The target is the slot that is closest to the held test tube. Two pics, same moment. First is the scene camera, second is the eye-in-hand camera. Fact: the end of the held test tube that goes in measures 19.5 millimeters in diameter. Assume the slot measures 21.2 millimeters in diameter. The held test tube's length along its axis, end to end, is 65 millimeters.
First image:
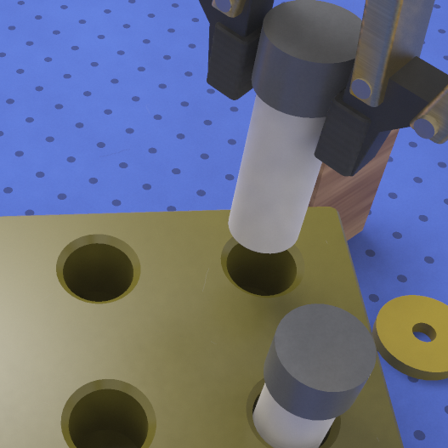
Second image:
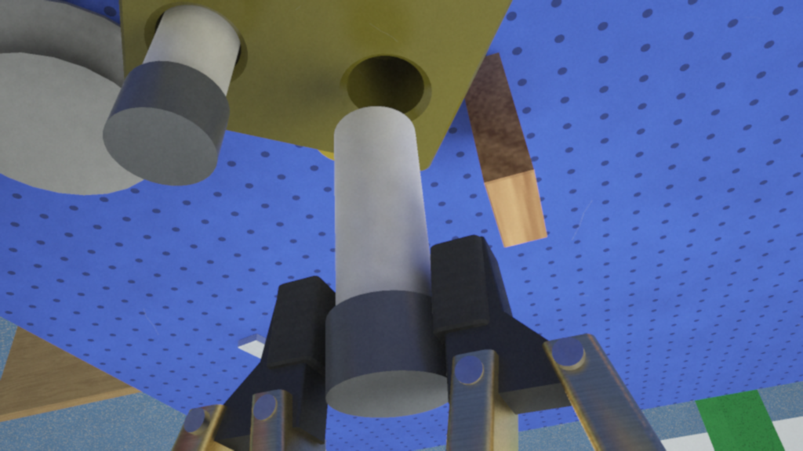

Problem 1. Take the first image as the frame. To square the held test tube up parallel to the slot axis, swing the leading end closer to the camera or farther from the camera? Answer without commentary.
Farther
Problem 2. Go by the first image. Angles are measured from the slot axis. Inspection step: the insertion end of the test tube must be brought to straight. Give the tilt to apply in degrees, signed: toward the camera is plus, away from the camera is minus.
-5°
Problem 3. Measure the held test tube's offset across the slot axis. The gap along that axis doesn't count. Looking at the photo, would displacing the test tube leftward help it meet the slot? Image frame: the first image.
No
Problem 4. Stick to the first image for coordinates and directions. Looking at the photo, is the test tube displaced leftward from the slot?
Yes
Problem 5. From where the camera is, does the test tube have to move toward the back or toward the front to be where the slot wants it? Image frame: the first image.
back
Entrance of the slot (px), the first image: [262, 262]
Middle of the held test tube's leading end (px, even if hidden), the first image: [263, 228]
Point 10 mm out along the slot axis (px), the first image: [268, 242]
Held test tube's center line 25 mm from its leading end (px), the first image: [280, 163]
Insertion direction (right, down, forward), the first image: [-0.02, 0.58, 0.81]
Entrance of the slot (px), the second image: [385, 92]
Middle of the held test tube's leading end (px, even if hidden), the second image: [374, 133]
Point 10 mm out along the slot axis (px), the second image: [384, 117]
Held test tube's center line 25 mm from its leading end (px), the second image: [380, 216]
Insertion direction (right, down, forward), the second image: [0.00, -0.79, 0.62]
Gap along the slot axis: 21.5 mm
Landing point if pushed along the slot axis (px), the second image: [376, 77]
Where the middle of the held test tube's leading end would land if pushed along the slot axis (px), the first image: [250, 273]
